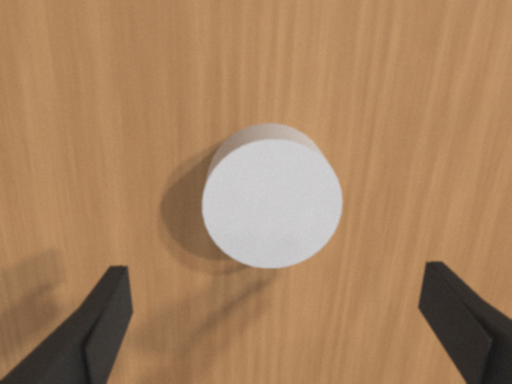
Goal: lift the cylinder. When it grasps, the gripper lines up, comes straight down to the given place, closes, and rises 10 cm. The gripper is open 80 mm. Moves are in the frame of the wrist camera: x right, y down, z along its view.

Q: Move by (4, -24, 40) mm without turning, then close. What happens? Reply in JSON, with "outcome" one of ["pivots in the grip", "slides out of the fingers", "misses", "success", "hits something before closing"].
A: {"outcome": "success"}

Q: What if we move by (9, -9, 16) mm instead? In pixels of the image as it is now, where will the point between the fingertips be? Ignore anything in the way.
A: (304, 245)

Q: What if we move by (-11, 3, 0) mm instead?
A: (236, 296)

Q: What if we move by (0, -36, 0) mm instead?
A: (278, 154)

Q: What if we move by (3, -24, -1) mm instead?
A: (288, 200)

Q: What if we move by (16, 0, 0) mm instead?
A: (336, 287)

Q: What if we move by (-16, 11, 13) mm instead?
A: (221, 314)

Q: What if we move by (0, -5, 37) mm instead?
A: (272, 249)
